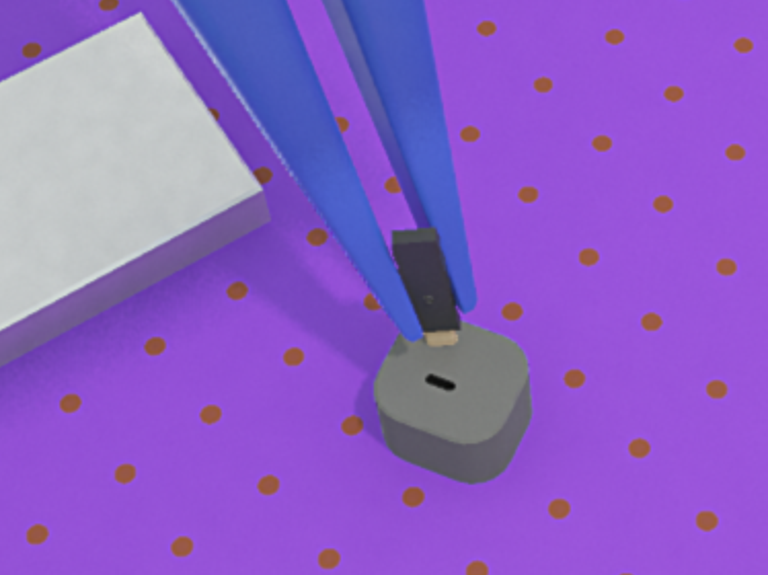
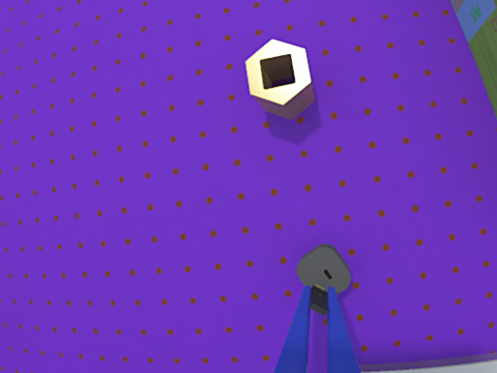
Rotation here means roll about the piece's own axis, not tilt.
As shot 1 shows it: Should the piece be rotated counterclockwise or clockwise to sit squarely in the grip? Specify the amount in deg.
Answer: counterclockwise, 27.6°

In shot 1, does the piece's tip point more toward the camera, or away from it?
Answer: away

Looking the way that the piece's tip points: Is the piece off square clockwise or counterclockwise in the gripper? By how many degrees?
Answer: clockwise, 27.6°

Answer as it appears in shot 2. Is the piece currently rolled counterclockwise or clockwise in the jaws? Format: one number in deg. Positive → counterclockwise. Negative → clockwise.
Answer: -27.6
